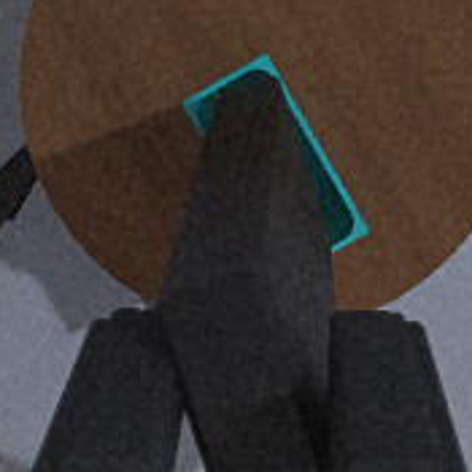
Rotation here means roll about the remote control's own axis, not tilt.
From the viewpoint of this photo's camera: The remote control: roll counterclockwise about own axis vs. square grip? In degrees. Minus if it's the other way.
+19
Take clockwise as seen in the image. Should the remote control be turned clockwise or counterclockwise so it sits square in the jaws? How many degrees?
clockwise, 19 degrees
